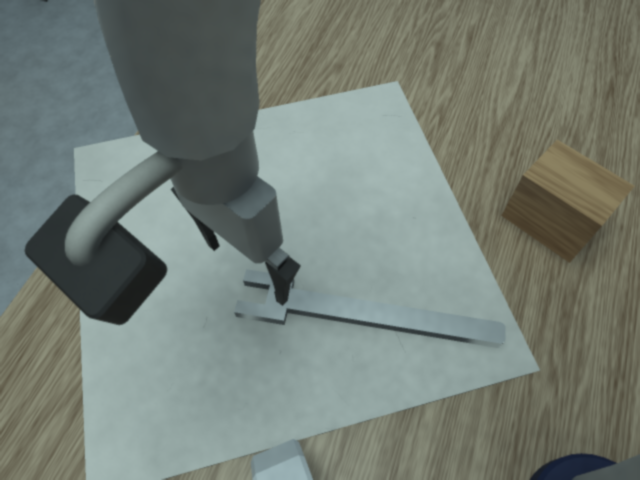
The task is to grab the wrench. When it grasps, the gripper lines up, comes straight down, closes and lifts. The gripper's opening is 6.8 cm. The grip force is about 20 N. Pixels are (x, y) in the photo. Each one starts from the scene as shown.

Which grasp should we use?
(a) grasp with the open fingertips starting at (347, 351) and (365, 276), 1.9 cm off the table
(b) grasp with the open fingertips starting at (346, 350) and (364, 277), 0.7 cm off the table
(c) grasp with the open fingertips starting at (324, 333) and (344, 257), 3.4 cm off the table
(b)

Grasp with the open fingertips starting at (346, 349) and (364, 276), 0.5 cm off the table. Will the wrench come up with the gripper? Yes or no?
Yes

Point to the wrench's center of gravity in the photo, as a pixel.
(356, 311)

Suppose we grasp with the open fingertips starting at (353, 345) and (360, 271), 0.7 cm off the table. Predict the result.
It's held firmly, and lifts cleanly.

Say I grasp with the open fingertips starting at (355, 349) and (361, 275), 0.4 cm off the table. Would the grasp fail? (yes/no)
no

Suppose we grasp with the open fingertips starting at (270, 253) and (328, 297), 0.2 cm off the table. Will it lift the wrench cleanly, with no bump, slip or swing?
No.
